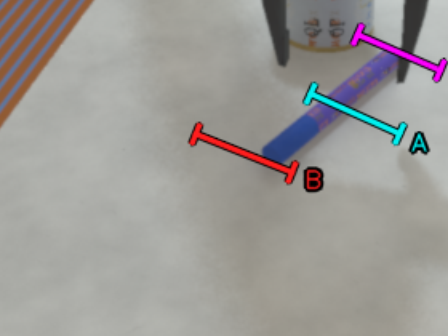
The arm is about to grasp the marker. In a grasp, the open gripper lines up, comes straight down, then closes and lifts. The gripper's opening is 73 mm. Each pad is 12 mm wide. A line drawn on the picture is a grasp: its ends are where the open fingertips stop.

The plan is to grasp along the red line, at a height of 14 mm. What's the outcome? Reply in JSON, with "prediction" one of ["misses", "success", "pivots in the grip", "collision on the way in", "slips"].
{"prediction": "misses"}
